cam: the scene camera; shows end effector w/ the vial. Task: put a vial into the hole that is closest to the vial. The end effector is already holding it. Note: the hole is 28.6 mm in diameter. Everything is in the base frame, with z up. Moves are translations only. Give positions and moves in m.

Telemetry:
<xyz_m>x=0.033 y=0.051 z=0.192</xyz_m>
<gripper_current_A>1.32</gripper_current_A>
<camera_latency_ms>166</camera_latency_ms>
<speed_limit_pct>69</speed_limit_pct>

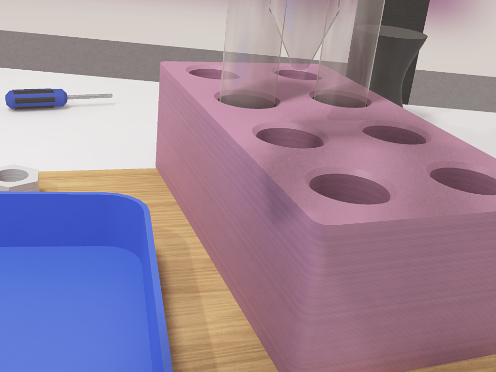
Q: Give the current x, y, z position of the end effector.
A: x=0.033 y=0.051 z=0.192
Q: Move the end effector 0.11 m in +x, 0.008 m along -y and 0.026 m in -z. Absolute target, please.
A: x=0.143 y=0.043 z=0.166
